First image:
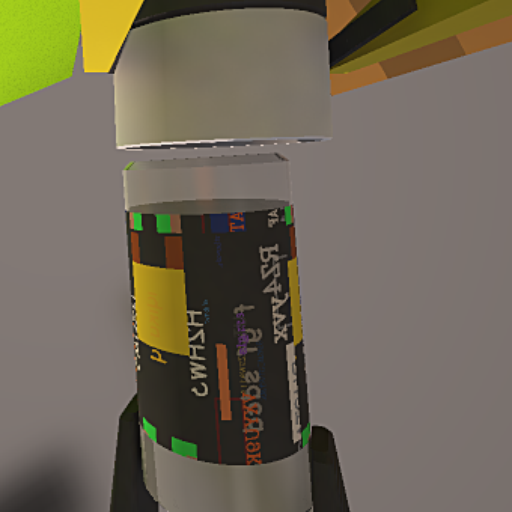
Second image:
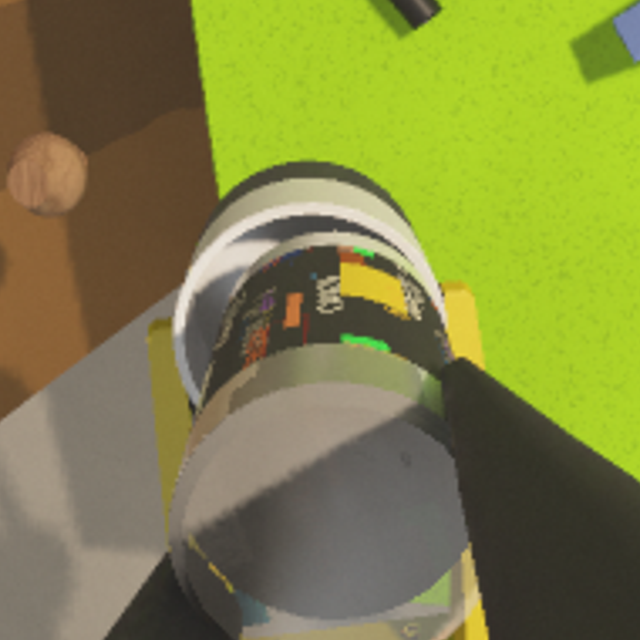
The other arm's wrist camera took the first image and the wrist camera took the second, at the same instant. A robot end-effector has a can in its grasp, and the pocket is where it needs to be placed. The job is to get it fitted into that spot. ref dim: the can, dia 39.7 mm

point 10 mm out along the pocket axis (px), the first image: (220,185)
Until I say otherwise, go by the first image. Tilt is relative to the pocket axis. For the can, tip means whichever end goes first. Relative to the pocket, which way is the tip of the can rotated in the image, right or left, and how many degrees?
Left, 2 degrees
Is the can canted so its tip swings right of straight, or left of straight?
Left
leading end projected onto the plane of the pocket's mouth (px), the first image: (201,145)
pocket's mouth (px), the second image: (310,338)
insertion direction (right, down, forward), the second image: [-0.03, -0.43, 0.90]
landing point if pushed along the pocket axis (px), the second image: (331,331)
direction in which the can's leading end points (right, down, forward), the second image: [-0.01, -0.44, 0.90]
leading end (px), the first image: (202,157)
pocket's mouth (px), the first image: (218,144)
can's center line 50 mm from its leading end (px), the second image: (332,446)
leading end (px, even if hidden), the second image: (331,336)
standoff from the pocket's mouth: 3.0 mm
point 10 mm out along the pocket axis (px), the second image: (311,355)
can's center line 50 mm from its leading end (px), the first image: (216,360)
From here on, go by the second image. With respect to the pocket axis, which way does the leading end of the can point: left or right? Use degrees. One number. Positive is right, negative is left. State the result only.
2
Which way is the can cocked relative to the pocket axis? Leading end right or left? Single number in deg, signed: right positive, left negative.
2
